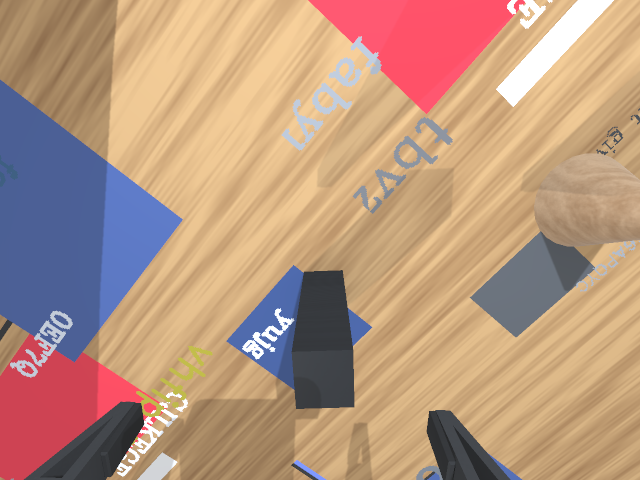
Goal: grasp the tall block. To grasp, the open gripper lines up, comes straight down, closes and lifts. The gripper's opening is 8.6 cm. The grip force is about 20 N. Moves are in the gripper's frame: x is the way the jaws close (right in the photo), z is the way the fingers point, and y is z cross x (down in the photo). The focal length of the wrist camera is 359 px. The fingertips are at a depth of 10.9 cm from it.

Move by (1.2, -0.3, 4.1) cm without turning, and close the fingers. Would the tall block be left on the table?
No.

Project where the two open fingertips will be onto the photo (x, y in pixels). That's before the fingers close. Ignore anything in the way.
(220, 333) and (430, 338)

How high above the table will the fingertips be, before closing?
4.4 cm

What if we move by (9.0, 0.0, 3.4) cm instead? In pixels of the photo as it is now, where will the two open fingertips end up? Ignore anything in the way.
(413, 355) and (633, 360)

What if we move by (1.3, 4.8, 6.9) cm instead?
(241, 391) and (405, 395)

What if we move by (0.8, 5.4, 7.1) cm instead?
(234, 398) and (395, 402)

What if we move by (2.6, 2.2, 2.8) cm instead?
(250, 408) and (469, 414)
